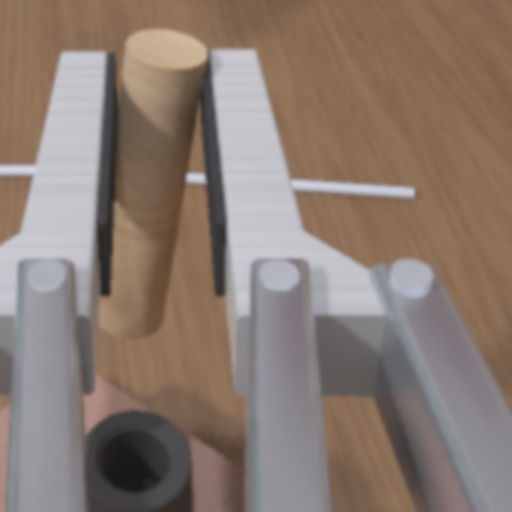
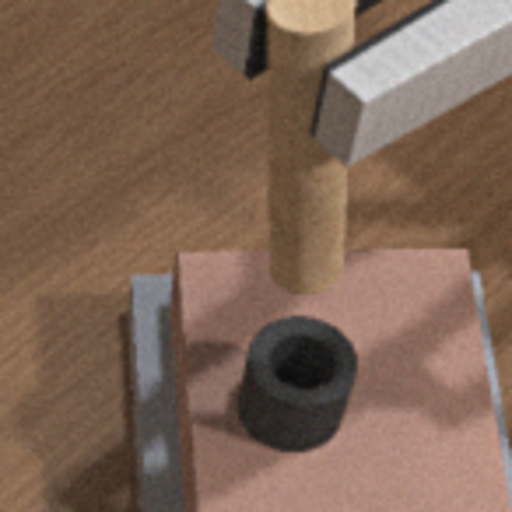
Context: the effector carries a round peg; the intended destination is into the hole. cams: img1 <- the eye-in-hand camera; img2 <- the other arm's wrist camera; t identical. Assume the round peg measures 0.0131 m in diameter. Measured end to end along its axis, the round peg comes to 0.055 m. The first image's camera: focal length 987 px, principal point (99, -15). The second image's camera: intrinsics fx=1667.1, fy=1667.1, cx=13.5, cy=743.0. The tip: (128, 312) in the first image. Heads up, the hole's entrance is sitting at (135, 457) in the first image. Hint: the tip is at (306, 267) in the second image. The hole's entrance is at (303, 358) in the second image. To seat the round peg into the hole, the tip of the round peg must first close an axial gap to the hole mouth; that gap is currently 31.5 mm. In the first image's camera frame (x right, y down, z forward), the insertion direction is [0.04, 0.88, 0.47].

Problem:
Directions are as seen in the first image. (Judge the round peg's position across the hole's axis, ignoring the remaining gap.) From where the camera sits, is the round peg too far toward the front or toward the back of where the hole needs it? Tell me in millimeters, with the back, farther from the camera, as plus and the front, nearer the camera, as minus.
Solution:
+7 mm
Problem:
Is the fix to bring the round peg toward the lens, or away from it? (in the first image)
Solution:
Toward the lens, 7 mm.
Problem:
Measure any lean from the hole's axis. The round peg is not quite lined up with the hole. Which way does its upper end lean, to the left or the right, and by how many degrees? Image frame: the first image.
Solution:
To the right, 8.3°
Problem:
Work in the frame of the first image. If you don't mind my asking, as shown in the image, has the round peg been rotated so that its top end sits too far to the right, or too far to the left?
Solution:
Its top end sits 8.3° too far to the right.
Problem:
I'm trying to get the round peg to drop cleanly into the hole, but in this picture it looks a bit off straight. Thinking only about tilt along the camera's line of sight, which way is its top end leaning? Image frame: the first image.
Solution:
Away from the camera
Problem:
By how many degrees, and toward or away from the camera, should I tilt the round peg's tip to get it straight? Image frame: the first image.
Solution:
3.8 degrees, away from the camera.
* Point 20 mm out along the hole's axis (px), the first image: (132, 385)
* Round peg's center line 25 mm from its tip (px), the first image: (144, 201)
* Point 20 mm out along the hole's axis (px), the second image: (320, 291)
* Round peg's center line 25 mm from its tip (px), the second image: (308, 158)
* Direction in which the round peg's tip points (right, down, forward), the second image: [0.14, 0.48, 0.87]
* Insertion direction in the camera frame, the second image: [0.00, 0.42, 0.91]
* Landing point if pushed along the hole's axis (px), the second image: (280, 376)
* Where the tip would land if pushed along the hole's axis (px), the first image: (132, 427)
